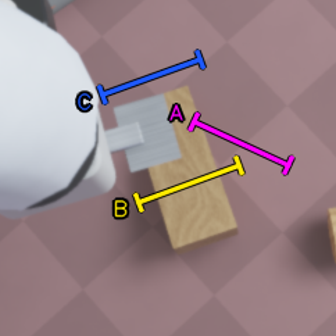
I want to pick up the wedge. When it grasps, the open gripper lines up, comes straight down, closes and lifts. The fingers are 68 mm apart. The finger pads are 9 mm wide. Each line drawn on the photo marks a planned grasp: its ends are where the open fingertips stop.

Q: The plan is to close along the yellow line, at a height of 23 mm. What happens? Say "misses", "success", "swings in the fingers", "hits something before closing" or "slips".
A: success
